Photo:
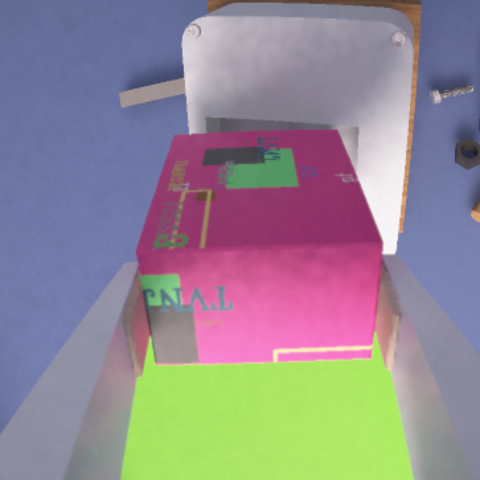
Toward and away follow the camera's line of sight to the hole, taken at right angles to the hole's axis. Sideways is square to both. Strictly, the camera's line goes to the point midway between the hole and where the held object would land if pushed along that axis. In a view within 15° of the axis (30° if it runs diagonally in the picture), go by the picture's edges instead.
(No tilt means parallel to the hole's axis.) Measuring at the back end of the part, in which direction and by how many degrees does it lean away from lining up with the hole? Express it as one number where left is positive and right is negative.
-13°

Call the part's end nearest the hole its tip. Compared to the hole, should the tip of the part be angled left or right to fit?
Right.

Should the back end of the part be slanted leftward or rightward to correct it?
It should be slanted leftward.

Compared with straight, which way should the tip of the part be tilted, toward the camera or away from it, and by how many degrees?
Toward the camera, 9°

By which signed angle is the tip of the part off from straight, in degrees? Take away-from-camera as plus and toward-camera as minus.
+9°

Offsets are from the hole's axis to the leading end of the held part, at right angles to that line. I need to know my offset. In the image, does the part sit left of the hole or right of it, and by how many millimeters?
Left of it, 5.7 mm

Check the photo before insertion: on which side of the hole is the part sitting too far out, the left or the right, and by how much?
The left, 5.7 mm
